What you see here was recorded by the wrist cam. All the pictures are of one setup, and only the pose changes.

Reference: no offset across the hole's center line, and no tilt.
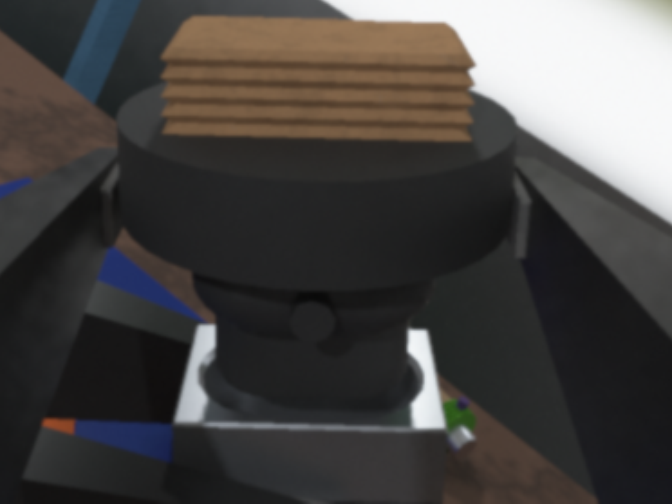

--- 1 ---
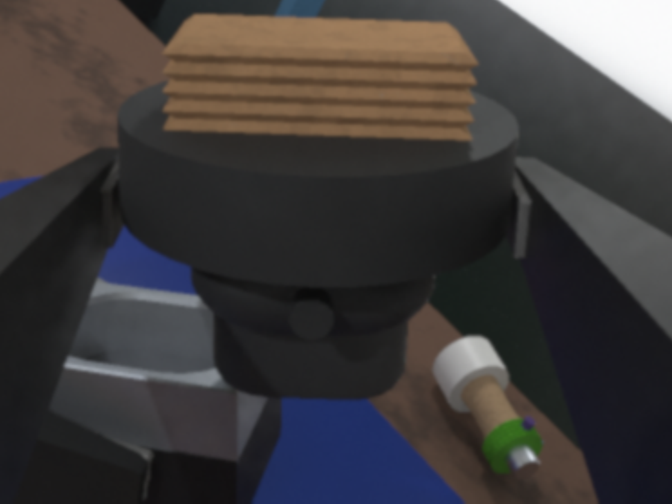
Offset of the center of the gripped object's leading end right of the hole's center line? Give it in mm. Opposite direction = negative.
+26.0
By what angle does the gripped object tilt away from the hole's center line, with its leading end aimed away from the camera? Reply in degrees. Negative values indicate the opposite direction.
0
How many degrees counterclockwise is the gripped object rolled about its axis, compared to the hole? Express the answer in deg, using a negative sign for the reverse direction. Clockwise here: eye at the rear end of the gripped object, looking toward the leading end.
+13
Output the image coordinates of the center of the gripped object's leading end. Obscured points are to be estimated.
x=309, y=367
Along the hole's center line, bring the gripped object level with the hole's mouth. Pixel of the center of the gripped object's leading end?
x=308, y=382
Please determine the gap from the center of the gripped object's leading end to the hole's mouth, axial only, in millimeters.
2.7 mm

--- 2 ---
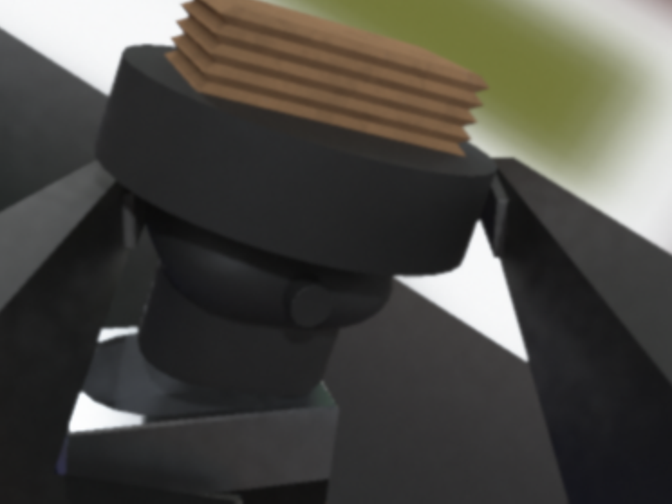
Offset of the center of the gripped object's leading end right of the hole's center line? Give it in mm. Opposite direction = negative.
+5.9
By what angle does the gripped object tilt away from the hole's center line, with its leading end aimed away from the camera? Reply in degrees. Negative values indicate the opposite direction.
-4
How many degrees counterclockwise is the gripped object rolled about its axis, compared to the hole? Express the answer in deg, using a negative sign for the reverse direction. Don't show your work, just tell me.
0
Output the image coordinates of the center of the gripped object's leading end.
x=229, y=361
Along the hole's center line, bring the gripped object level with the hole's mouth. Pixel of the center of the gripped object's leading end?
x=227, y=380
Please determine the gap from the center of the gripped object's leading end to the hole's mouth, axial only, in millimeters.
3.2 mm

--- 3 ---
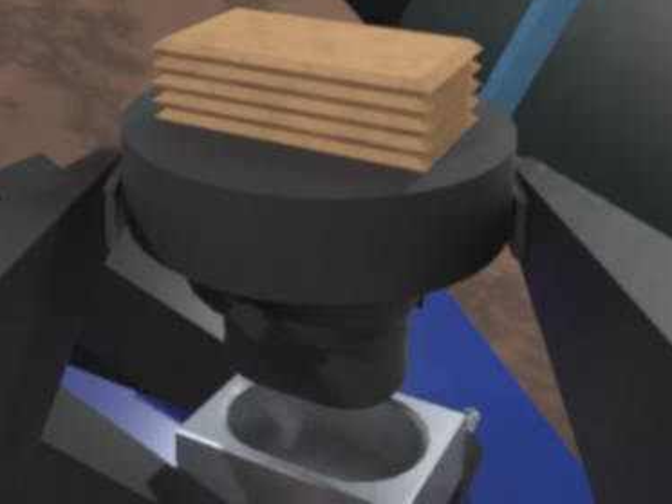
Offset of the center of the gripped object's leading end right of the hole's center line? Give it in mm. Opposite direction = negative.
-1.7
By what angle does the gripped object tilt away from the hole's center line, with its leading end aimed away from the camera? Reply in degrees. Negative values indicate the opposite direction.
+3
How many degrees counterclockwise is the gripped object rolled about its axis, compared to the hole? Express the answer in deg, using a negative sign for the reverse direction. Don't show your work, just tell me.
+1
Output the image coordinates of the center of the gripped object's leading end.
x=314, y=364
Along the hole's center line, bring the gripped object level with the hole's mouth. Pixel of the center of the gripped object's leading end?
x=312, y=430
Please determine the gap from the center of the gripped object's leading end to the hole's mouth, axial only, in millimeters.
12.2 mm

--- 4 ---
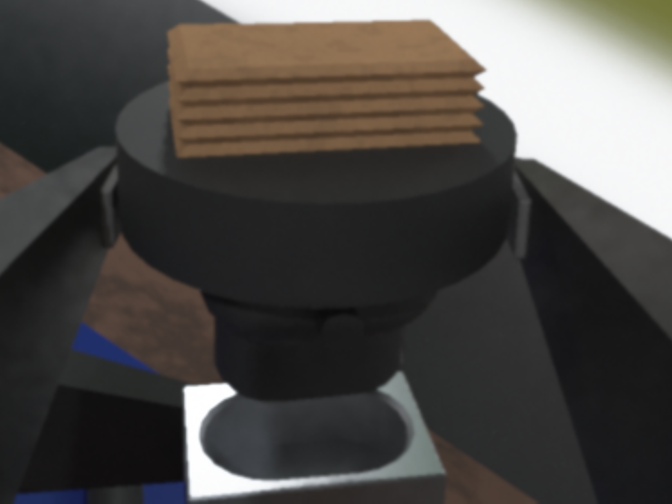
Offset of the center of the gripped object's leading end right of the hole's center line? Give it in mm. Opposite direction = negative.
+0.1
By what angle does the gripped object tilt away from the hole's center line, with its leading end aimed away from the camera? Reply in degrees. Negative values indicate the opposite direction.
+2
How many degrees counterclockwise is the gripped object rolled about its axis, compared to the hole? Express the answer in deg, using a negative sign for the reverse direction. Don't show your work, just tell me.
+2
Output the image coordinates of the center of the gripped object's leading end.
x=309, y=363
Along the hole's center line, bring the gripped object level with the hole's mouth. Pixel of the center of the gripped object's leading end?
x=307, y=434
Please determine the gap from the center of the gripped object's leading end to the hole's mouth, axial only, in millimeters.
13.4 mm

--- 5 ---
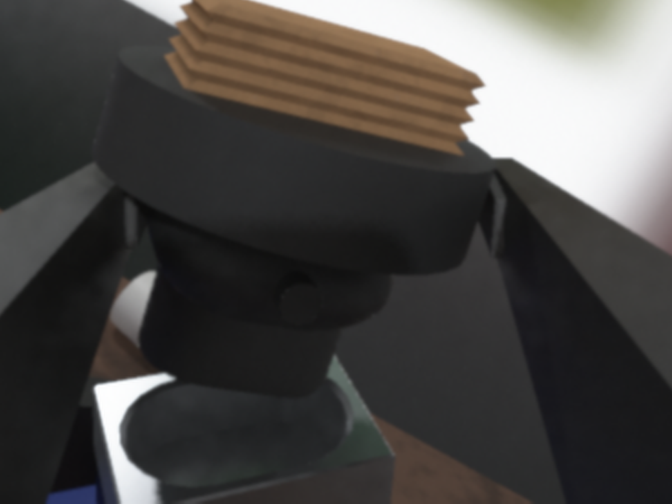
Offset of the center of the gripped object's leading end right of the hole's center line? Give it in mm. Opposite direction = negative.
-1.3
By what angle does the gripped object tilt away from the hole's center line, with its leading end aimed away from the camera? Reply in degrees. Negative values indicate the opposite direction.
-11
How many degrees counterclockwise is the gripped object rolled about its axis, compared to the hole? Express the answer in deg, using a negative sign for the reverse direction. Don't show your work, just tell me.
-6
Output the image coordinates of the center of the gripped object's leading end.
x=231, y=362
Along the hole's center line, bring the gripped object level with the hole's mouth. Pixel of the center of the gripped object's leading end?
x=230, y=398
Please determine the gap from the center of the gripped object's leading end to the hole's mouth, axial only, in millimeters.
6.7 mm

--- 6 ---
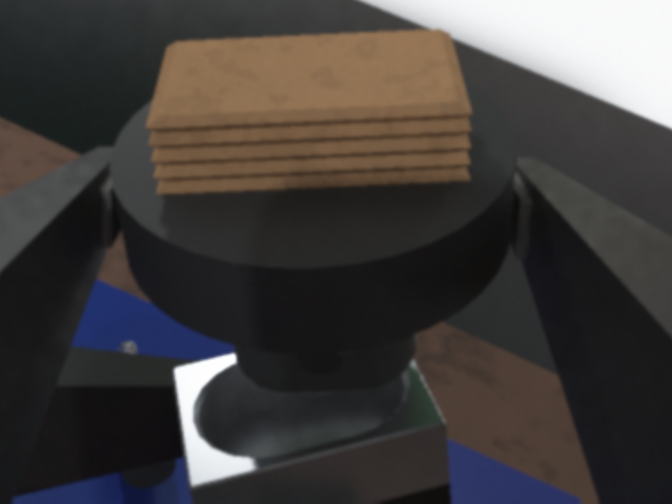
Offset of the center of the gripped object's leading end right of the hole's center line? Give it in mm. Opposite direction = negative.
+4.9
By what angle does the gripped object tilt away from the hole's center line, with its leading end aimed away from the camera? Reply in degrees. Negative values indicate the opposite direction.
+8
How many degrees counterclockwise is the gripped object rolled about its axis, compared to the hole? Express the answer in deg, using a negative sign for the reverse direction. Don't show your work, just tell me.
-13
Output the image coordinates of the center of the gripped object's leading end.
x=325, y=350
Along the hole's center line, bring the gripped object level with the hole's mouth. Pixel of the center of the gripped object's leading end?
x=328, y=370
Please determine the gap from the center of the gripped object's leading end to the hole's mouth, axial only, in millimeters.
4.2 mm

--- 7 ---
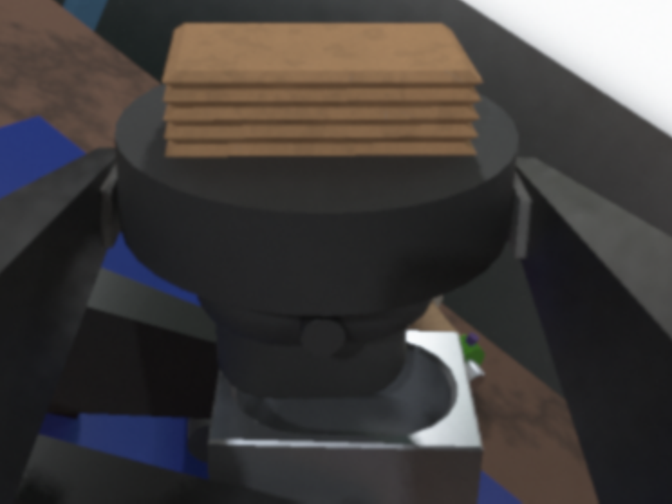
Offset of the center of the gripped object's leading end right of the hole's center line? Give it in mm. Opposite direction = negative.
-5.3
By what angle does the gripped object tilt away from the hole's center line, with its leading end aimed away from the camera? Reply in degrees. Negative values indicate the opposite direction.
0
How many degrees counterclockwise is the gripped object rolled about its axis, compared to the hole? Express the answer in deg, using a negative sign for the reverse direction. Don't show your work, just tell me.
+4
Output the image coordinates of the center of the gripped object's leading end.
x=311, y=361
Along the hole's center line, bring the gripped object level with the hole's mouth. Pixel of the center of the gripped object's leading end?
x=311, y=366
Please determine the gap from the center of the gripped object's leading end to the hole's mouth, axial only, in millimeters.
0.9 mm
